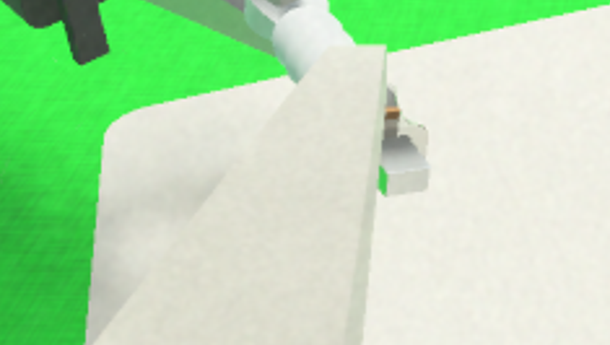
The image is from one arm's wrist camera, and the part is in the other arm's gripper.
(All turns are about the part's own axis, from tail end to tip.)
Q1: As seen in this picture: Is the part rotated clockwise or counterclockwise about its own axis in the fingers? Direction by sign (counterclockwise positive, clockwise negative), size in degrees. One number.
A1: -14.3

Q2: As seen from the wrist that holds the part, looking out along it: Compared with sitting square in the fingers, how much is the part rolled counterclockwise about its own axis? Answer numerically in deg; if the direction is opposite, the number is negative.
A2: +14.3

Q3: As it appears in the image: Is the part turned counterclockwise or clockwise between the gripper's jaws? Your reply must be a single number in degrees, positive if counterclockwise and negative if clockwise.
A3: -14.3

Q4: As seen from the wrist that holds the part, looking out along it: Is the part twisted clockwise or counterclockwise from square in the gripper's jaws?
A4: Counterclockwise

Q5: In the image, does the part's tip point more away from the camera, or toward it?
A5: Toward
